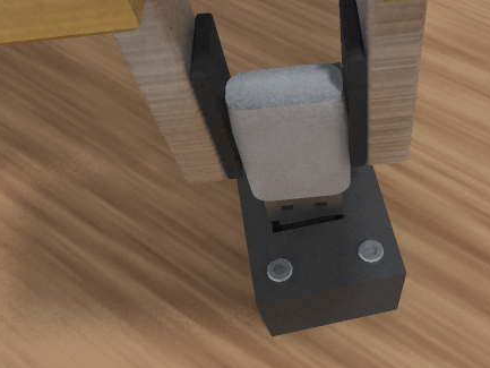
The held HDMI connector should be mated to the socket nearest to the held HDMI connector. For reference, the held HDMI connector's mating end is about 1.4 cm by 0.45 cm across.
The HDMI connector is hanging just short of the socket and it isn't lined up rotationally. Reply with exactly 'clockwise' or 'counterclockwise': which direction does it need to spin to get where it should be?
counterclockwise

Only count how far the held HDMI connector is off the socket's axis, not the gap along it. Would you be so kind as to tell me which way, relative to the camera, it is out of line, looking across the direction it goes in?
Toward the camera

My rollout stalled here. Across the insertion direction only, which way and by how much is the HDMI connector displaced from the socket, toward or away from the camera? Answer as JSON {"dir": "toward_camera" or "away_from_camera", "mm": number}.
{"dir": "toward_camera", "mm": 1}

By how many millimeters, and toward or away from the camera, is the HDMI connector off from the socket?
1 mm toward the camera.

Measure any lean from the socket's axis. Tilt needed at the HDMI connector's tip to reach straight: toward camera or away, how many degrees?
Away, 4°

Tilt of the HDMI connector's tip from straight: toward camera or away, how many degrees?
Toward, 4°
